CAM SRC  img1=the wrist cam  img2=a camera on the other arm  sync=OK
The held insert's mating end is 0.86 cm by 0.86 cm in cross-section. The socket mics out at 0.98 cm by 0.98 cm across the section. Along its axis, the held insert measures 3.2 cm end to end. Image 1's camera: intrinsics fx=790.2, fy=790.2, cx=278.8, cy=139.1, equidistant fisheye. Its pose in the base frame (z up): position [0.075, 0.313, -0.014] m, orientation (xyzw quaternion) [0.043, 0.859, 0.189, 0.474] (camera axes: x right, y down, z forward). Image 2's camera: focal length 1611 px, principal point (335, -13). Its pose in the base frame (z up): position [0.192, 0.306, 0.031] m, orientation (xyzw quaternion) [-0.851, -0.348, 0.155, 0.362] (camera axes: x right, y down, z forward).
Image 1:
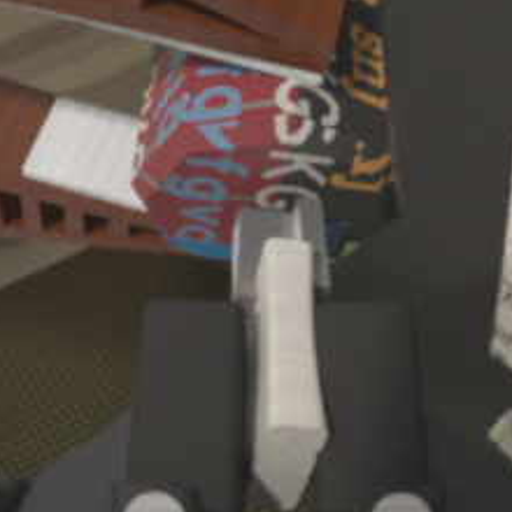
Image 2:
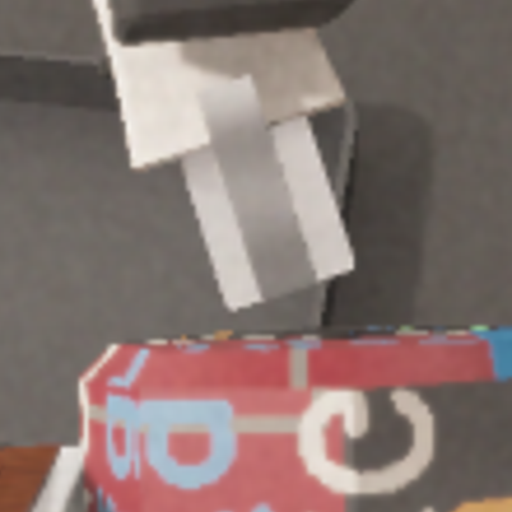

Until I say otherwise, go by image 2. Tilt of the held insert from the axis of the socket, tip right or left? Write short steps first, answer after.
Tip at (291, 290)
10 mm back along its center line: (242, 139)
If it were straight, that would be at (287, 131)
The difference has a component of 44.7 px left
At about 15.69 px/mm, that's 44.7 / 15.69 = 2.8 mm
Its back end leans asin(2.8 / 10) = 16° that way, so its tip points right
=> Right

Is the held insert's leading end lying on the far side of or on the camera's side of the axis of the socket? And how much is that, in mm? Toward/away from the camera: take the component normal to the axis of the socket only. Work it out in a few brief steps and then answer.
Image 2: tip at (291, 290), socket at (357, 334)
Image 1: tip at (274, 222), socket at (282, 220)
Let g be the gap along the axis, d the offset away from image 2's camera, and s the offset to the right in image 2
s ≈ -4.1 mm
In image 2 it looks 2.9 mm out along the axis: 1.0 g + 0.05 d = 2.9
In image 1 it looks -0.9 mm across the axis (right is positive): 0.98 d - 0.19 s = -0.9
Solving: g = 3.0 mm, d = -1.7 mm
=> Camera's side, 1.7 mm
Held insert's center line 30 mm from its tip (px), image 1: (281, 456)
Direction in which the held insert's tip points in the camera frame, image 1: [-0.02, -0.58, 0.81]
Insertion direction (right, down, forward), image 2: [0.03, 0.99, -0.17]
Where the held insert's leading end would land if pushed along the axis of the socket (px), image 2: (293, 338)
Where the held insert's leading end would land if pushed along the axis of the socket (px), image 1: (275, 200)

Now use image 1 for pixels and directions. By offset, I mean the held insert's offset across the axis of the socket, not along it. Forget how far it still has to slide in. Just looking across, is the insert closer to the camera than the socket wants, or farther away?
closer

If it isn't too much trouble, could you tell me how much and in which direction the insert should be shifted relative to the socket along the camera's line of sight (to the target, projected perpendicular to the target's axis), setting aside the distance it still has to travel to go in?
4.3 mm away from the camera

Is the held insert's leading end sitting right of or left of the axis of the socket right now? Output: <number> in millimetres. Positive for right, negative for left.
-0.9

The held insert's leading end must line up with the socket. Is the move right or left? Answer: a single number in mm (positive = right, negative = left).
0.9
